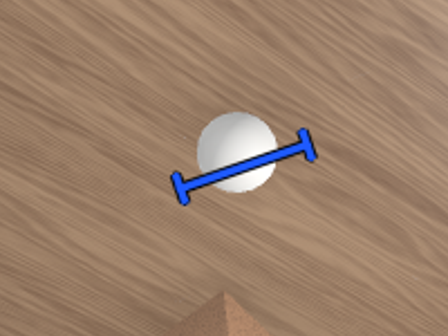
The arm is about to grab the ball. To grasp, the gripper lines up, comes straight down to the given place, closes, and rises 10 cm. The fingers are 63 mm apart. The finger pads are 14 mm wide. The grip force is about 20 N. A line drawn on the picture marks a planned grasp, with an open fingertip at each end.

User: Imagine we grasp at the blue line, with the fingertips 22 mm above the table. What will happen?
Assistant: It's held firmly, and lifts cleanly.
